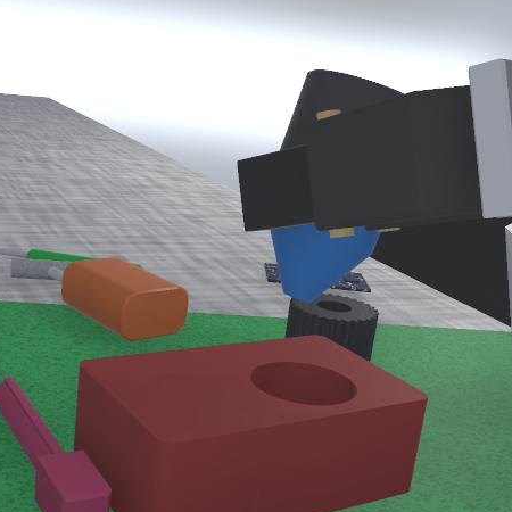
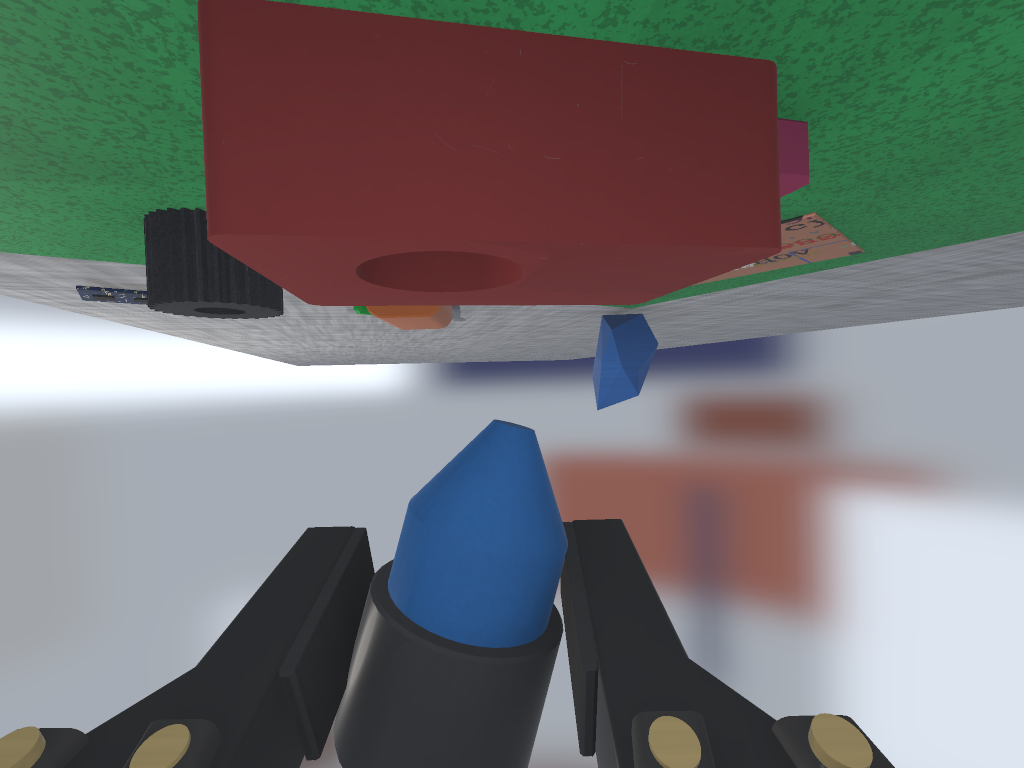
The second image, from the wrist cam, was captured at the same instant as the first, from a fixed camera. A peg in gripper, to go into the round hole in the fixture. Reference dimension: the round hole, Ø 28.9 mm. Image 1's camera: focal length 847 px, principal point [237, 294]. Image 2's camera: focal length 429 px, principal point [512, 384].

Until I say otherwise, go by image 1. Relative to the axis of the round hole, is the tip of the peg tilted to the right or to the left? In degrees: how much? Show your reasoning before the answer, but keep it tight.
Tip at [296, 297]
50 mm back along its center line: [367, 103]
If it were straight, that would be at [326, 91]
The difference has a component of 42.8 px to the right
At about 4.26 px/mm, that's 42.8 / 4.26 = 10.0 mm
Its back end leans asin(10.0 / 50) = 12° that way, so its tip points to the left
Answer: Left, 12°
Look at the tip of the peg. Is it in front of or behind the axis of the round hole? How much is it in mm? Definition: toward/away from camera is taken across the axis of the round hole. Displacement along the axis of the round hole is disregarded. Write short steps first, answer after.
Image 1: tip at [296, 297], round hole at [303, 382]
Image 2: tip at [514, 425], round hole at [442, 275]
Let g be the gap along the axis, d the offset away from image 1's camera, and s the offset to the right in image 1
s ≈ -4.9 mm
In image 1 it looks 20.3 mm out along the axis: 0.93 g + 0.37 d = 20.3
In image 2 it looks 10.9 mm across the axis (right is positive): -0.66 d - 0.75 s = 10.9
Solving: g = 26.2 mm, d = -10.9 mm
Answer: In front, 10.9 mm
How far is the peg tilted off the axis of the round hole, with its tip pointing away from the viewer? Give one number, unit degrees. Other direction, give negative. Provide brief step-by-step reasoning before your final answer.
If it were straight, the peg would be seen about 74° from end-on
It's seen about 86° from end-on
Its back end leans 86 - 74 = 12° away from the viewer, so its tip points toward the viewer
Answer: -12
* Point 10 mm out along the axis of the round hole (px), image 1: [308, 347]
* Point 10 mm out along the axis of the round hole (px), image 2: [445, 332]
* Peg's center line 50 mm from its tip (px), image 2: [438, 714]
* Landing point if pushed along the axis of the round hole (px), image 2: [508, 268]
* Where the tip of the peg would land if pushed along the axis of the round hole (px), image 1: [282, 395]
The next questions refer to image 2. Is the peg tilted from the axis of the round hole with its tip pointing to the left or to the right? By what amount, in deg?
Right, 17°
